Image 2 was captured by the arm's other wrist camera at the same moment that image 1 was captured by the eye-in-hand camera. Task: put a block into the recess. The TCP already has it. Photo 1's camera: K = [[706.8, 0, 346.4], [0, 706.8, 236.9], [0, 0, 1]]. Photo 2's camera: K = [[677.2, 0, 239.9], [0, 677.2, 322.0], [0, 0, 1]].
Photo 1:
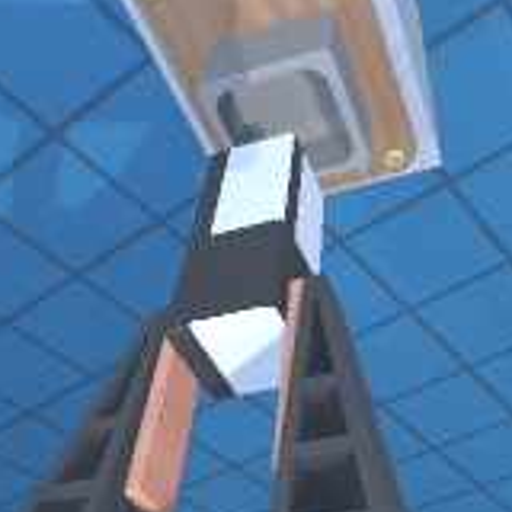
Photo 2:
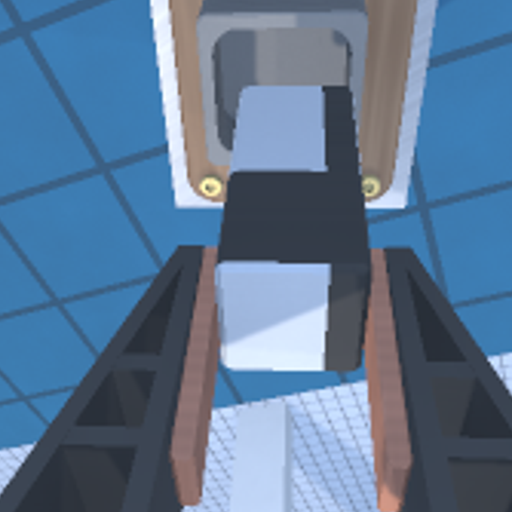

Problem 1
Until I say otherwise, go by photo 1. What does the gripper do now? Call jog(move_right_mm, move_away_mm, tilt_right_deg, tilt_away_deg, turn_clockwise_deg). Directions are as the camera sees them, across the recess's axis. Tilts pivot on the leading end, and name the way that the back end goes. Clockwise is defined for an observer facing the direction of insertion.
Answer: jog(2.1, -1.6, 0, 0, 0)
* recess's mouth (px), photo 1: x=286, y=129
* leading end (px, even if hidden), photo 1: x=268, y=177
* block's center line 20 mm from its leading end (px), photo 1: x=257, y=249
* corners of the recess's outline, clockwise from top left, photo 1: x=208, y=96, x=321, y=63, x=358, y=160, x=255, y=186
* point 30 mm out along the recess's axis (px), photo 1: x=273, y=226
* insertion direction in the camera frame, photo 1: [0.01, -0.67, 0.75]
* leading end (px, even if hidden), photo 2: x=295, y=135
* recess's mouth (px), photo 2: x=281, y=96
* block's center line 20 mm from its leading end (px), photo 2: x=294, y=207
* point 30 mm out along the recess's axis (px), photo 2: x=276, y=191
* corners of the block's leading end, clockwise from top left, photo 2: x=245, y=89, x=347, y=88, x=341, y=177, x=248, y=176
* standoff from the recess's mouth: 14.4 mm
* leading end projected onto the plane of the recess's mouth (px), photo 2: x=296, y=93
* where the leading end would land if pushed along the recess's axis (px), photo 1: x=275, y=134
